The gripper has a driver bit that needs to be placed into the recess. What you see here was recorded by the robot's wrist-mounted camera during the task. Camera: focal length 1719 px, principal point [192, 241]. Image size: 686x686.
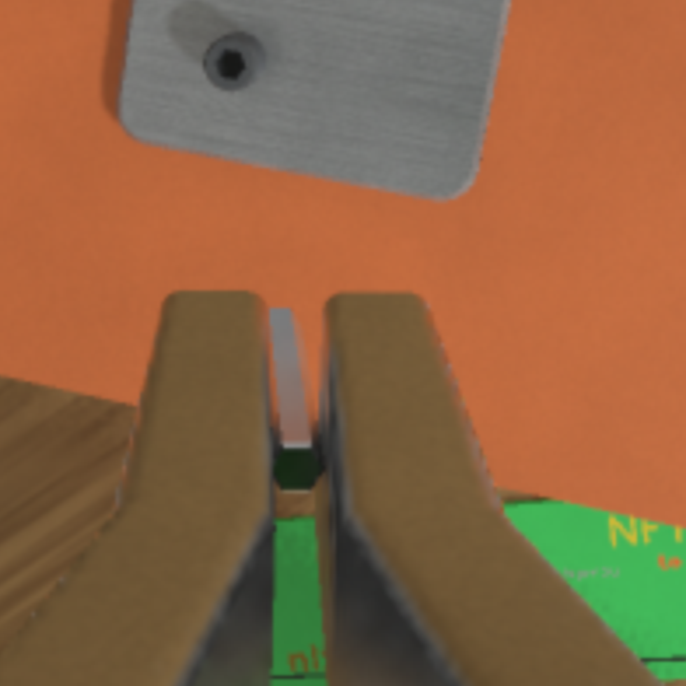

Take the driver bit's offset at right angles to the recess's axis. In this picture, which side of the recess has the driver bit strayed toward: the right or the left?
It has strayed toward the right.
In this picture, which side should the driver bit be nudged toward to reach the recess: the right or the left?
It should be nudged toward the left.
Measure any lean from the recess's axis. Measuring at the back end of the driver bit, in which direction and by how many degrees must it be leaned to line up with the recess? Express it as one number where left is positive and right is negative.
+12°
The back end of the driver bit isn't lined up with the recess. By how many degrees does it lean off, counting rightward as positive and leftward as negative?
+12°
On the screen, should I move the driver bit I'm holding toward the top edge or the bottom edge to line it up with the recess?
top
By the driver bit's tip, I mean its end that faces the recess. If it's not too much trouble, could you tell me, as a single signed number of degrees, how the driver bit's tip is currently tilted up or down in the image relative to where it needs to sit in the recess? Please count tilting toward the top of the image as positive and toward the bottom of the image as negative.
-2°
